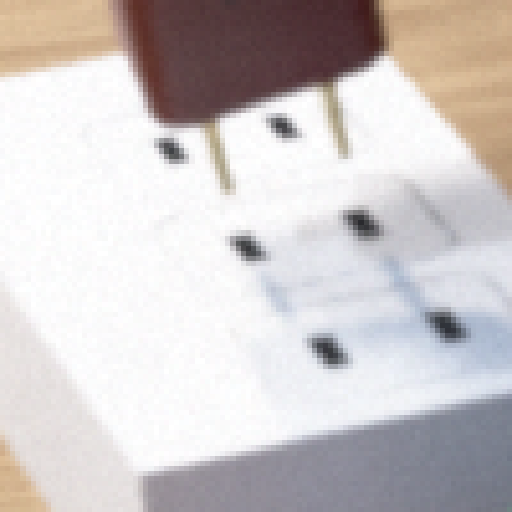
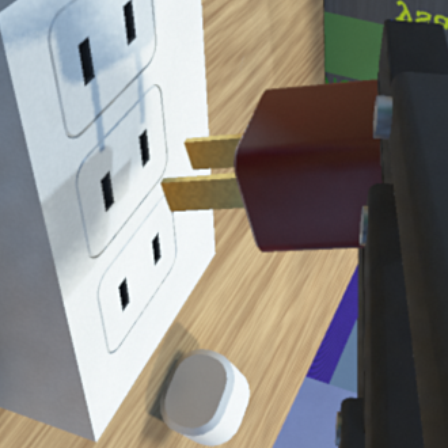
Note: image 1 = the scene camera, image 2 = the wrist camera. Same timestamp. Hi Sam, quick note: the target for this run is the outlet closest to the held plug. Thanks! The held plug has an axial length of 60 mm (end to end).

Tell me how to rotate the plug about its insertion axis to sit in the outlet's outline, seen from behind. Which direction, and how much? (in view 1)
Counterclockwise, 4 degrees
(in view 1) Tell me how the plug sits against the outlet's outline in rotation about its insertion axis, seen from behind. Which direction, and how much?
Clockwise, 4 degrees
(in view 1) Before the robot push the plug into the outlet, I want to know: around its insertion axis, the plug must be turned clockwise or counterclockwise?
Counterclockwise
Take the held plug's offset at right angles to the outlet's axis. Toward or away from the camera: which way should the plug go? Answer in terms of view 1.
Away from the camera
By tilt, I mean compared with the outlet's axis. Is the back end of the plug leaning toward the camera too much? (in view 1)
Yes
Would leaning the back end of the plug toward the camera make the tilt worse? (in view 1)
Yes
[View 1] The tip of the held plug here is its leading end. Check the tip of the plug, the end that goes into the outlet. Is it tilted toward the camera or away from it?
Away from it
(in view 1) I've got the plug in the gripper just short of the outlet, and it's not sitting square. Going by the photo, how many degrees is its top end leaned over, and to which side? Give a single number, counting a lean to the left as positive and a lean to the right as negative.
6°
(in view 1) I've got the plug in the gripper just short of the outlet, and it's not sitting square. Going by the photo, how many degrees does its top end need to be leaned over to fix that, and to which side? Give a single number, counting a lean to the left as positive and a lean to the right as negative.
-6°
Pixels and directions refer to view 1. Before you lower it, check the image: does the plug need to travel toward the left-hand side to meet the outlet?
No
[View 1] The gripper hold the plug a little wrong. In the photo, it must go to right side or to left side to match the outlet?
Right side
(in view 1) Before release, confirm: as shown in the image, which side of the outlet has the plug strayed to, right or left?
Left
